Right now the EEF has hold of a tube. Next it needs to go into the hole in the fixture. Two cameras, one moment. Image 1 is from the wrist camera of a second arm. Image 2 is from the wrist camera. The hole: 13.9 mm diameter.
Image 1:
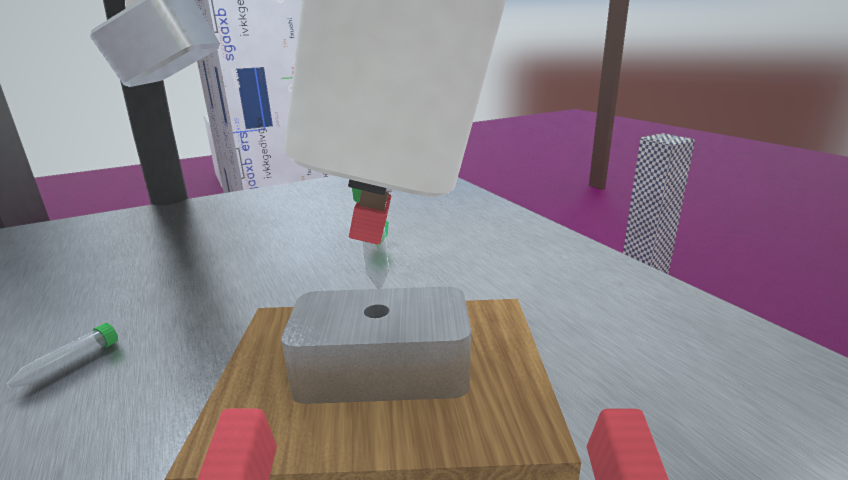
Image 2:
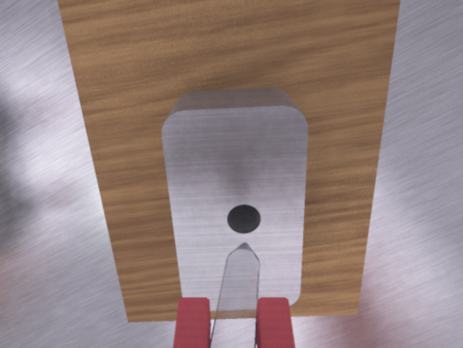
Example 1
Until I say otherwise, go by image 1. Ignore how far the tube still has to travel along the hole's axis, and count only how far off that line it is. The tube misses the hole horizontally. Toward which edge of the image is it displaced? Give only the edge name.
right
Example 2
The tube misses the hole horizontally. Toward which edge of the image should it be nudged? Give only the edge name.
left
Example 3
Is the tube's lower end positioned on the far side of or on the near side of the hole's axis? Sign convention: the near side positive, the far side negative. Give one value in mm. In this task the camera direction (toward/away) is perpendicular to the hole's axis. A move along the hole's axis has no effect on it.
0.5
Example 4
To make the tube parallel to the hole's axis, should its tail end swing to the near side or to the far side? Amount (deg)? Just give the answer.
6° to the far side
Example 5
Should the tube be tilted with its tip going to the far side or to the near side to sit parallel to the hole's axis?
near side
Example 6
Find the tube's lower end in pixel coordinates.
(379, 287)
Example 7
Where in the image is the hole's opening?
(376, 311)
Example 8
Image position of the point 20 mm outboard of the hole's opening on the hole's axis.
(374, 278)
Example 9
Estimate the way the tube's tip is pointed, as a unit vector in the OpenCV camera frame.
[0.05, 0.86, 0.50]
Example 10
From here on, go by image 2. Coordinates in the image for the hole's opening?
(243, 219)
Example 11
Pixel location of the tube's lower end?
(244, 245)
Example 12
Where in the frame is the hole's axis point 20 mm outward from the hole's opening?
(246, 248)
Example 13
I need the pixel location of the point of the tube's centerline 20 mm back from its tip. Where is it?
(240, 281)
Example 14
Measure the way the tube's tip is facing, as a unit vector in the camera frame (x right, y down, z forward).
[0.11, -0.39, 0.91]
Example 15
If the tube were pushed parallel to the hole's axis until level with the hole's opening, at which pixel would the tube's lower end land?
(243, 224)
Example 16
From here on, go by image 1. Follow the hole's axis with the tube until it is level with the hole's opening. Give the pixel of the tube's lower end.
(381, 311)
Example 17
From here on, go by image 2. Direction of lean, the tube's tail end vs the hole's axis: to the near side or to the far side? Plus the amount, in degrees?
1° to the near side
